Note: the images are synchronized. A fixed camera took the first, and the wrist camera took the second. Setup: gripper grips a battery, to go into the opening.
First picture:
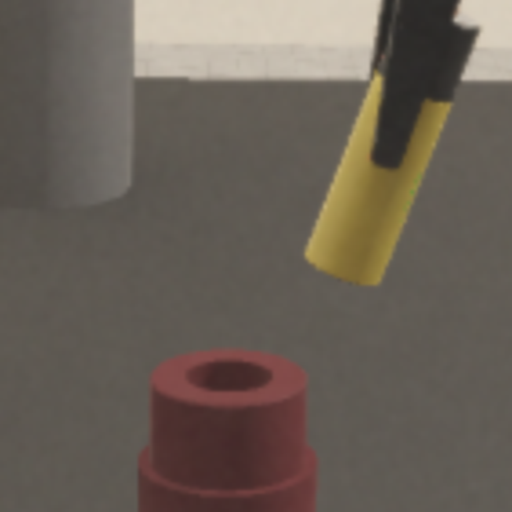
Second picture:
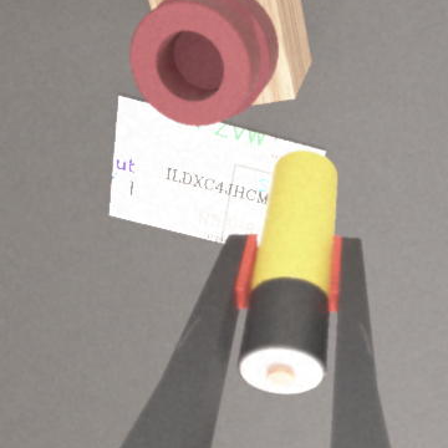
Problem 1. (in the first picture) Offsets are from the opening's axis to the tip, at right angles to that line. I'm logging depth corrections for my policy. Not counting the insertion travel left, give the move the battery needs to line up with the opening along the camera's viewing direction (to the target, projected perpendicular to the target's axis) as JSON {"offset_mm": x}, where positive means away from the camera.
{"offset_mm": -26.8}
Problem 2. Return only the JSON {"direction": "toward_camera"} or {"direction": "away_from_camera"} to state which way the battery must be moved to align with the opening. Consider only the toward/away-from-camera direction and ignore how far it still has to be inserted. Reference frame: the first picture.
{"direction": "toward_camera"}
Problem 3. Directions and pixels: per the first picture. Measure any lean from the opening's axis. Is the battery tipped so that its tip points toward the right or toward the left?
Its tip points toward the left.
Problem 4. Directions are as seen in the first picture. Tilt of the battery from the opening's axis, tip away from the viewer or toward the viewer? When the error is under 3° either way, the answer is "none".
none
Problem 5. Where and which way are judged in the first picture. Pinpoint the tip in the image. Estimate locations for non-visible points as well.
(342, 269)
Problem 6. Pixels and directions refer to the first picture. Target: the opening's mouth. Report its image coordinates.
(229, 375)
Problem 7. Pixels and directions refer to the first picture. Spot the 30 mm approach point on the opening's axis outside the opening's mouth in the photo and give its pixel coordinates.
(231, 204)
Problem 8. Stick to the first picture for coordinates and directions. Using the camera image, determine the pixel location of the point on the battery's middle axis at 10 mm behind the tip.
(362, 218)
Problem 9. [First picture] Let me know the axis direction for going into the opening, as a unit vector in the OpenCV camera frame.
[-0.04, 0.96, 0.26]
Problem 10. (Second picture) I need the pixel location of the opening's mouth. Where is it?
(190, 67)
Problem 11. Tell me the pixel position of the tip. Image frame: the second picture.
(305, 175)
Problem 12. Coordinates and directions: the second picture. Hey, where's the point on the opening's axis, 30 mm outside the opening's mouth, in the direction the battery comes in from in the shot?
(144, 95)
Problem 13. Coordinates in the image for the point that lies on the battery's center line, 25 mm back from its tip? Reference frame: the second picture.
(295, 258)
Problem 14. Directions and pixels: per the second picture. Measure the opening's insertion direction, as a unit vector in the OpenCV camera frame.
[0.01, -0.47, 0.89]
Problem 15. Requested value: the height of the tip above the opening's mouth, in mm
10.2 mm
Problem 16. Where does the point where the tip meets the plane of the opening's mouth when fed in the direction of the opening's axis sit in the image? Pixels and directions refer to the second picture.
(308, 161)
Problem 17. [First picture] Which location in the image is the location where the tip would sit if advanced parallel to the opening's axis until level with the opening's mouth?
(340, 323)
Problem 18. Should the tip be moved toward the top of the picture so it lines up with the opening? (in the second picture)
Yes
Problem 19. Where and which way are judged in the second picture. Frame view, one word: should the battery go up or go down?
up
